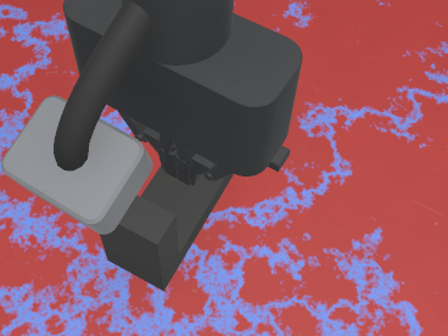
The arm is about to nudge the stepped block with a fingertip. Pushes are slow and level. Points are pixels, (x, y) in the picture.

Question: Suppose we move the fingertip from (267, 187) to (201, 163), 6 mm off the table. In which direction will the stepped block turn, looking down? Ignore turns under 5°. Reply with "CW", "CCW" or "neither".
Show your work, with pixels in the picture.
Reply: In the picture, it goes mostly left.
The center of mass is at (160, 218). Projected to the push's height, it's at (161, 228).
The push's line passes above the center of mass.
Pushing left, above the center of mass, turns it counterclockwise.
Answer: CCW
